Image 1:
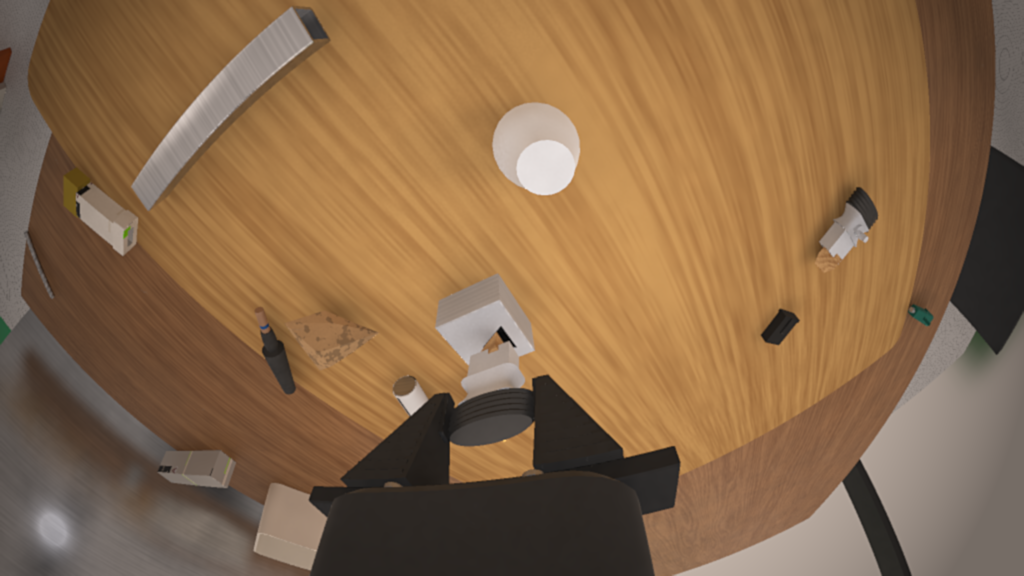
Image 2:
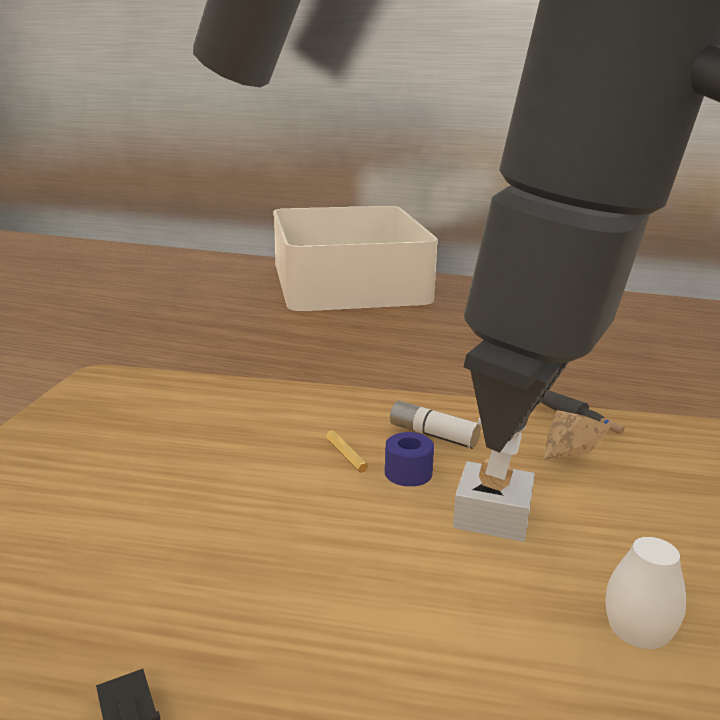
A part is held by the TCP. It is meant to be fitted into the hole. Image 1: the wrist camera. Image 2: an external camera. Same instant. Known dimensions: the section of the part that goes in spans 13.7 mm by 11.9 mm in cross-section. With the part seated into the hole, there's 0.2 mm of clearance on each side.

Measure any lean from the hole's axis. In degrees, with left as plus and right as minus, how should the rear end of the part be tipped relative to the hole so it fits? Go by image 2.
+9°

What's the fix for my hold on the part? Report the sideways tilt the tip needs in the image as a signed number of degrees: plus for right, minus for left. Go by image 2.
9°

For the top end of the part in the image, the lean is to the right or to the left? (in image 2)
right

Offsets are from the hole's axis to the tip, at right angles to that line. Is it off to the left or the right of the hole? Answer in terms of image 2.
right

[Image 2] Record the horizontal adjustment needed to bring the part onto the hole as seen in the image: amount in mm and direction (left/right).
1.4 mm left

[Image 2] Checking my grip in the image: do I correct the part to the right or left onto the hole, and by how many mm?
Left, 1.4 mm

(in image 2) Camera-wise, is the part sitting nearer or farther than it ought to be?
farther

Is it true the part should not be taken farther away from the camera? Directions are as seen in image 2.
Yes

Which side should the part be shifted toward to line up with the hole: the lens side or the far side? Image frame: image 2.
the lens side
